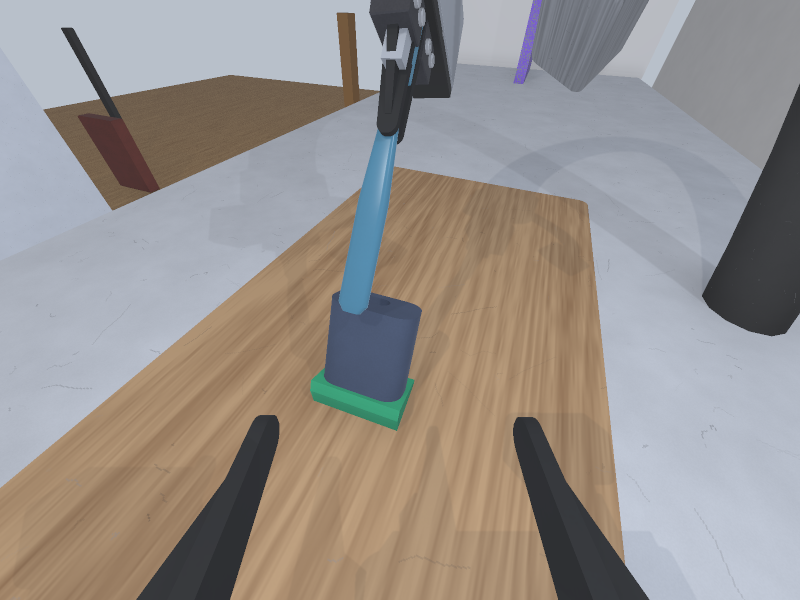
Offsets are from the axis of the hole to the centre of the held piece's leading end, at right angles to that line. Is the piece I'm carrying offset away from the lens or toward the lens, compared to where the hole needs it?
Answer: It's offset toward the lens.
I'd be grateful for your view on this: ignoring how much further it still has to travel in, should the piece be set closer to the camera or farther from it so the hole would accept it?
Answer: farther
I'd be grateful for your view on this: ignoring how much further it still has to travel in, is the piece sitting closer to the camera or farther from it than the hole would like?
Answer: closer
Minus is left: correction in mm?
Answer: 11 mm
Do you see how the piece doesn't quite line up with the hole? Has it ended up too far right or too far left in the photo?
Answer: It's ended up too far left.
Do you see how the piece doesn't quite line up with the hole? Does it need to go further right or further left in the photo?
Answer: It needs to go further right.
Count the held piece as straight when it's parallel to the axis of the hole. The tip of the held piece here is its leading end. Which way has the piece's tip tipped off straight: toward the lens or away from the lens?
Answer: Toward the lens, by 13°.
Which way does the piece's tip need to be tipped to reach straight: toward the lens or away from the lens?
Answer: Away from the lens, by 13°.
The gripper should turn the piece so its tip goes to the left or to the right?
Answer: So the tip goes to the right.
